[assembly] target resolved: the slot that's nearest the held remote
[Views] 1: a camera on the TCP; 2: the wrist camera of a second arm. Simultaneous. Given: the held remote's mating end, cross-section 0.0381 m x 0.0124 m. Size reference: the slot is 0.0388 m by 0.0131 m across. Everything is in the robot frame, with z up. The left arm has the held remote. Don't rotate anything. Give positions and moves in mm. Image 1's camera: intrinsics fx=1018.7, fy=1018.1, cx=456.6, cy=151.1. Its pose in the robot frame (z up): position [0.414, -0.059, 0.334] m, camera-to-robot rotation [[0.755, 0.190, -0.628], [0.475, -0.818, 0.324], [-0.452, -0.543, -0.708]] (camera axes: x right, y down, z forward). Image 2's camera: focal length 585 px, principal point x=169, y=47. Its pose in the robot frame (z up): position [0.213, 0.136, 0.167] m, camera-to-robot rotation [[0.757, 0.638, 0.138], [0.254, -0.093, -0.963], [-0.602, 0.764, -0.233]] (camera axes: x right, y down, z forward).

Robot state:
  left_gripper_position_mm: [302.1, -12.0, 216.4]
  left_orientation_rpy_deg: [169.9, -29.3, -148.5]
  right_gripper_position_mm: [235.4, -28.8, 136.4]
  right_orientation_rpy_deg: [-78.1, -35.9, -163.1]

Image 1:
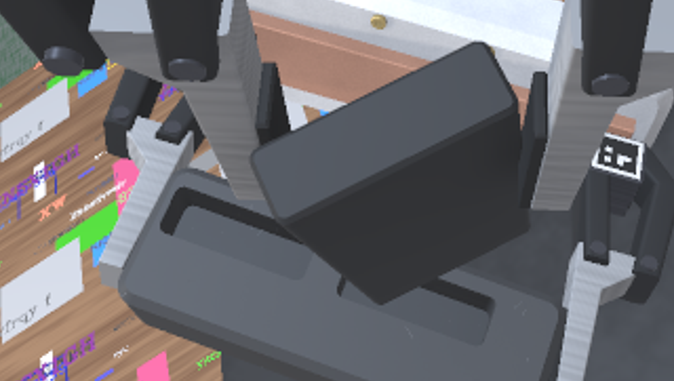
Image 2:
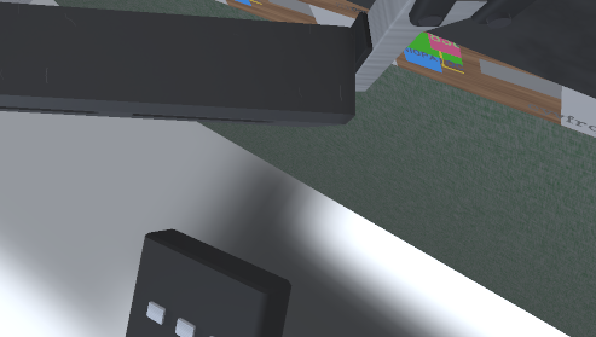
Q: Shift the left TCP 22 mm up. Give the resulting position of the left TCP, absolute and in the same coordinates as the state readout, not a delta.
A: [302.1, -12.0, 238.4]
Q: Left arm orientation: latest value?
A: [169.9, -29.3, -148.5]
